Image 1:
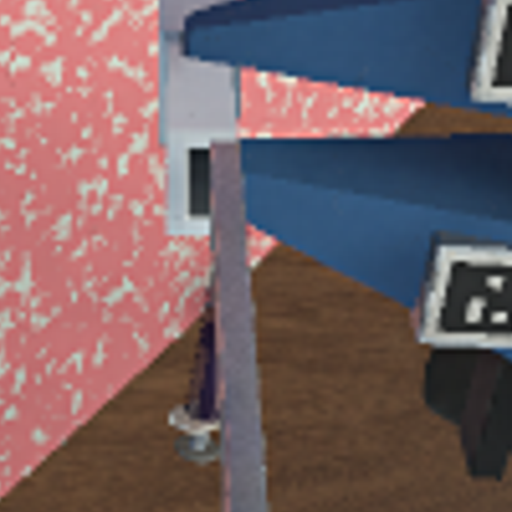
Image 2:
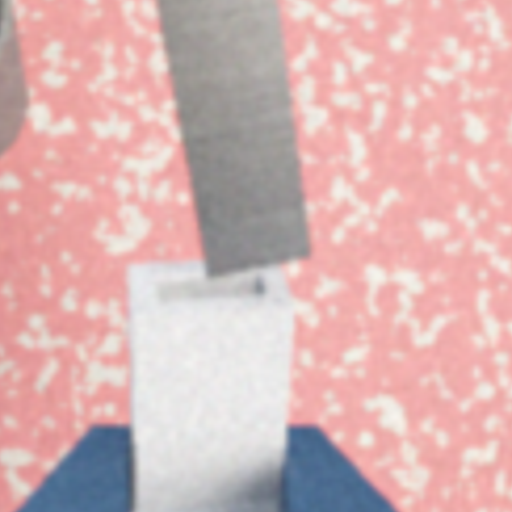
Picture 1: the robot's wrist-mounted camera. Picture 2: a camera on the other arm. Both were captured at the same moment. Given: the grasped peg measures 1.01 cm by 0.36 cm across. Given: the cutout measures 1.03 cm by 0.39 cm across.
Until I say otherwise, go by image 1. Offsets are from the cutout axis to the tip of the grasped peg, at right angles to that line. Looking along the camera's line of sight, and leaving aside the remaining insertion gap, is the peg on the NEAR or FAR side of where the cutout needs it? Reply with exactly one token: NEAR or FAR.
NEAR

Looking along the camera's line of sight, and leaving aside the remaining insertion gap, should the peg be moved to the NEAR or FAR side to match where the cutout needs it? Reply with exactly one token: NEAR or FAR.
FAR

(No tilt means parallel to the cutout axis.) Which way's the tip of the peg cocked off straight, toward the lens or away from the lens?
Toward

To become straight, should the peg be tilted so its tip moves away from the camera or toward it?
It should be tilted so its tip moves away from the camera.

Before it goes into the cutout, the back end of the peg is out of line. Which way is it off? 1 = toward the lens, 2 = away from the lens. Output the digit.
2

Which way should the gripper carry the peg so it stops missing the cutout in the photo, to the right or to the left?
It should carry it to the left.
